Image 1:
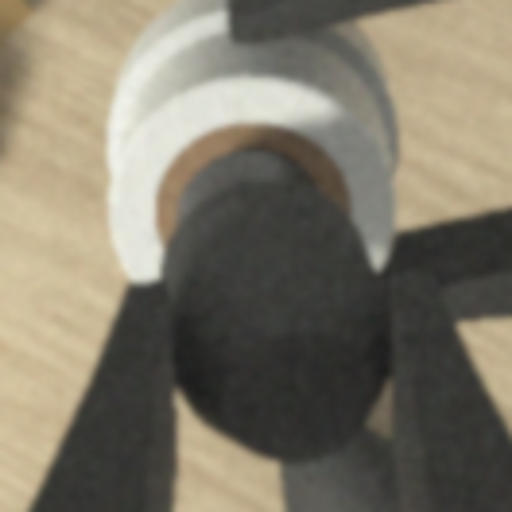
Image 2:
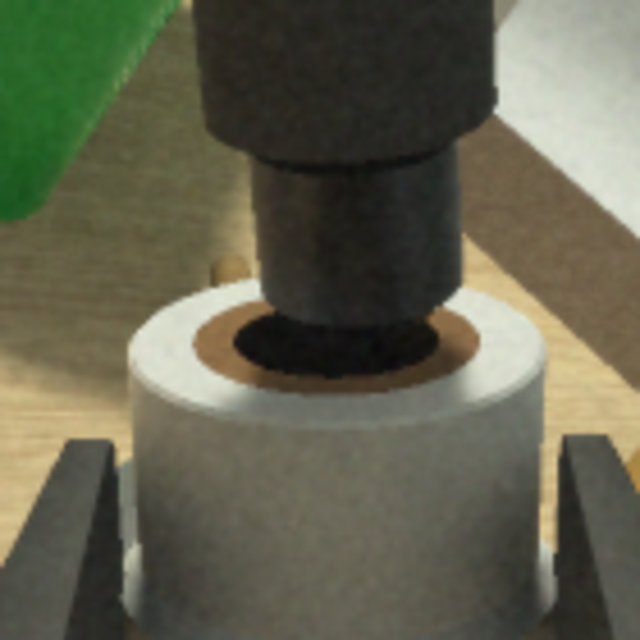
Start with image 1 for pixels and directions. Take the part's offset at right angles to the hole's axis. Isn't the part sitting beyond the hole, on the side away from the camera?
No
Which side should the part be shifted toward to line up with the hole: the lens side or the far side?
the far side
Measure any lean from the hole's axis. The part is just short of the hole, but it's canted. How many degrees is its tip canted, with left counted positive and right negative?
+7°
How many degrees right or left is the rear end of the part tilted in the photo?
7° right.
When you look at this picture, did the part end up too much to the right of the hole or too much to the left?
left
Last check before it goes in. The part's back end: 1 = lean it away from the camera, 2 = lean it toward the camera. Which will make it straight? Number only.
2
